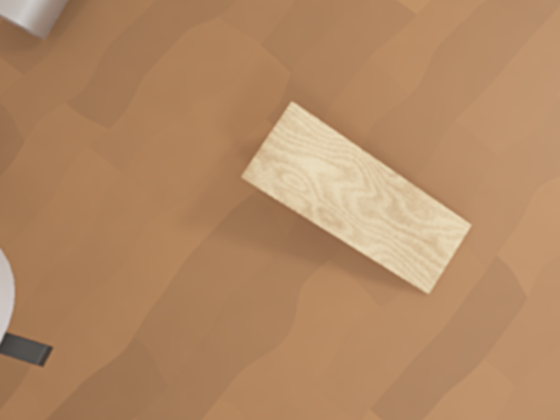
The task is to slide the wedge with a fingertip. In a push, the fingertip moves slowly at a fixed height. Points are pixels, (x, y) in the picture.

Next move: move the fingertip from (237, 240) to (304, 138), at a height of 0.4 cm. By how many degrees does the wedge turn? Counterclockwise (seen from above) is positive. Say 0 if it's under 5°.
-54
